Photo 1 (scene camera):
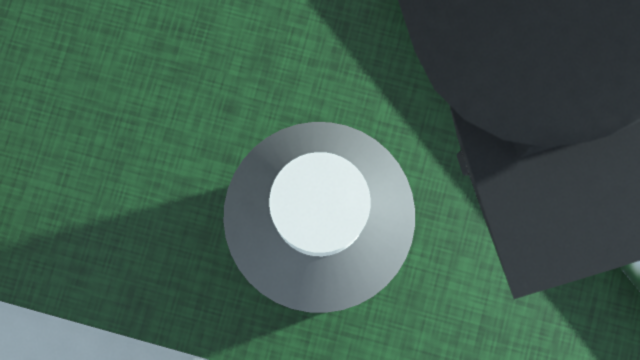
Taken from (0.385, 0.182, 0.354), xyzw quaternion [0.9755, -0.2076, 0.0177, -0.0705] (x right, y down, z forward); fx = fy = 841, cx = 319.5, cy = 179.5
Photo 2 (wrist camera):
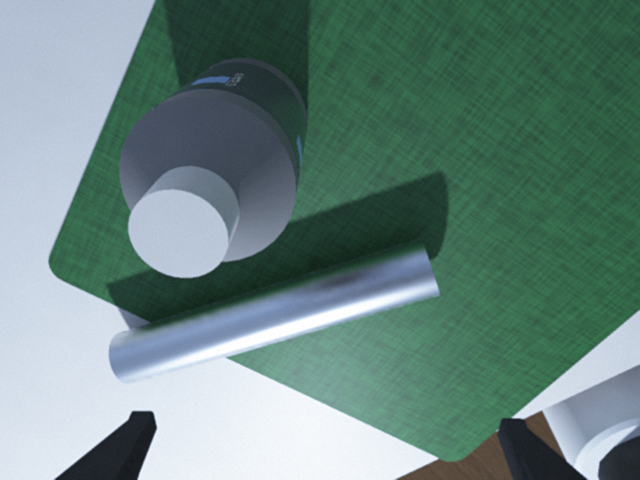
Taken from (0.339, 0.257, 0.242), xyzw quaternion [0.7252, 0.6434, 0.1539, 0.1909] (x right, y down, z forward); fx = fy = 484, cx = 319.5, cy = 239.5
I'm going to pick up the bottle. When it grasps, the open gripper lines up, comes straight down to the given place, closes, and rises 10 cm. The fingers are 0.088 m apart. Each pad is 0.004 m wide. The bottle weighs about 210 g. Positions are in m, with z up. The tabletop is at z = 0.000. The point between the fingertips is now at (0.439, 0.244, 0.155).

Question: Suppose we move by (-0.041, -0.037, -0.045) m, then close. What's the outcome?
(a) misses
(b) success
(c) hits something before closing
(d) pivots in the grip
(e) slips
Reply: b

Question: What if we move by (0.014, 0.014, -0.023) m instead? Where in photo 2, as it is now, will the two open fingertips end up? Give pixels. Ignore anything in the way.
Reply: (235, 390) and (519, 395)

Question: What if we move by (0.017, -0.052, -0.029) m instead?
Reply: (49, 395) and (309, 400)
